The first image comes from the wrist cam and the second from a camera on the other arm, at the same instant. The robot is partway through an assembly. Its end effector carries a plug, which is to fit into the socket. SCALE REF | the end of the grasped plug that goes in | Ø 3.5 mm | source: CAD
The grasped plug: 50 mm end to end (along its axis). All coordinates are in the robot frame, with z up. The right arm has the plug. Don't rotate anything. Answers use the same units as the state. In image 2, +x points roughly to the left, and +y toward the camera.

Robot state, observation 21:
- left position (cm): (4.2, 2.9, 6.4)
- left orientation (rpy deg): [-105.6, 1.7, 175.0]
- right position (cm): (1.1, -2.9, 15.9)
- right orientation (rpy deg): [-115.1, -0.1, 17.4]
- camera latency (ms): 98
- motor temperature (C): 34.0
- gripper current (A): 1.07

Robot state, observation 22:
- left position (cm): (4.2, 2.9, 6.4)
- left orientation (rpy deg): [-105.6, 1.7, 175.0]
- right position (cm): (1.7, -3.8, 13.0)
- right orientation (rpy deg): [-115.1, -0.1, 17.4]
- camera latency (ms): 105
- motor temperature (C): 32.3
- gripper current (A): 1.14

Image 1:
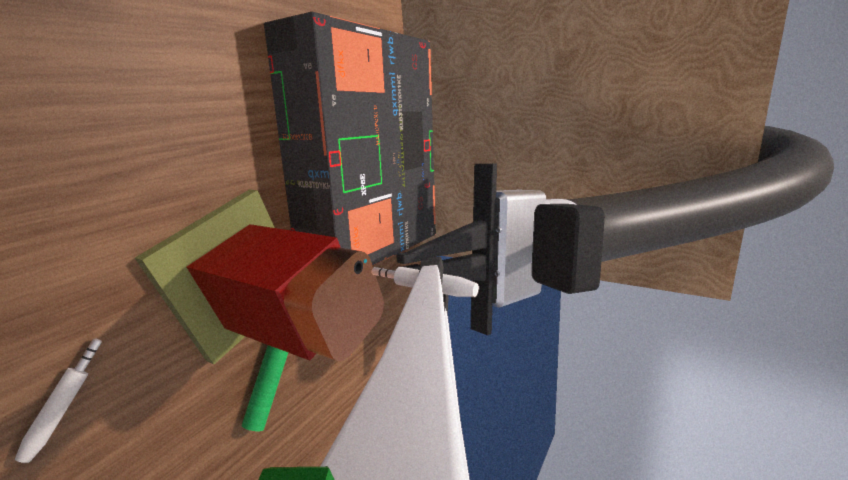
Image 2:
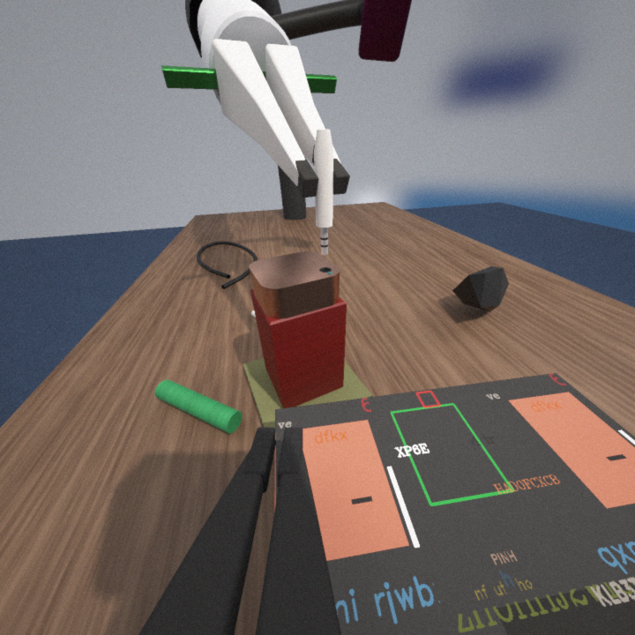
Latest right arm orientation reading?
[-115.1, -0.1, 17.4]

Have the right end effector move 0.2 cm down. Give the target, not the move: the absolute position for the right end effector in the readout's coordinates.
(1.7, -3.8, 12.8)
